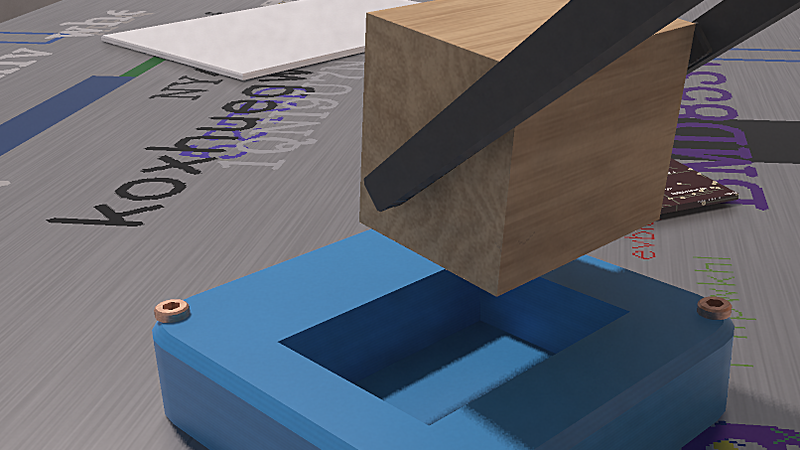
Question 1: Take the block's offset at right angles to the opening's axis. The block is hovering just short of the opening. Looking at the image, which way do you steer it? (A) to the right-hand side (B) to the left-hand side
B

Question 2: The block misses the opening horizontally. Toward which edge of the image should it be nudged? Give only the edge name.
left

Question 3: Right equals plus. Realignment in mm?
-9.0 mm

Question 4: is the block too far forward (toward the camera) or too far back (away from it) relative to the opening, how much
too far back, 10.7 mm

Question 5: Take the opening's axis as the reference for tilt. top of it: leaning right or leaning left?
right

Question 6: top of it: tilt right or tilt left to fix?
left

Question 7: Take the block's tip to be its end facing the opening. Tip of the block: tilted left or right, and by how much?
Left by 5°

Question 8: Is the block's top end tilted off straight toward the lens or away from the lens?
Toward the lens, 4 degrees.

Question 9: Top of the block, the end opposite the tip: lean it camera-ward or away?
Away

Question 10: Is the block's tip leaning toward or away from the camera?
It's leaning away from the camera.
